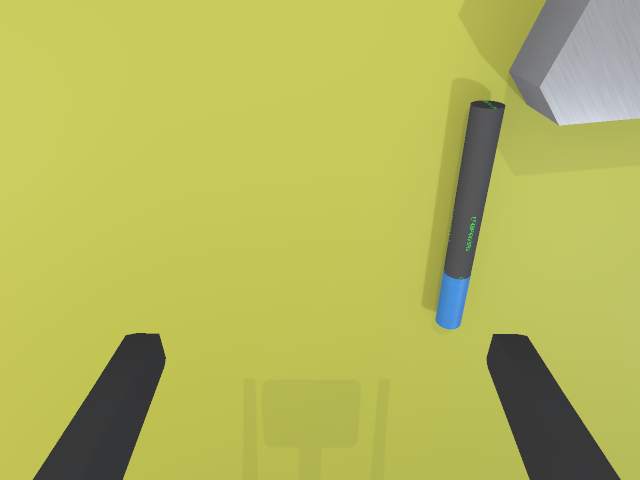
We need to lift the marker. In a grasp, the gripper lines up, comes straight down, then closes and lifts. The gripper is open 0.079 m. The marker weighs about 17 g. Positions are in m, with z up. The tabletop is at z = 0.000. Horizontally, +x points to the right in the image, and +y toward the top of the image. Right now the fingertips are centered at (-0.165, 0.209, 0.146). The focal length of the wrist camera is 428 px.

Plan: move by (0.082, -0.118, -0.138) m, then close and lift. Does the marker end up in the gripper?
Yes

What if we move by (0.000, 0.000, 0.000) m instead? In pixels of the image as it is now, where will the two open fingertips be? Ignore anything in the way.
(162, 345) and (489, 346)

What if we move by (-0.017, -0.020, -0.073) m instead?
(188, 250) and (379, 250)
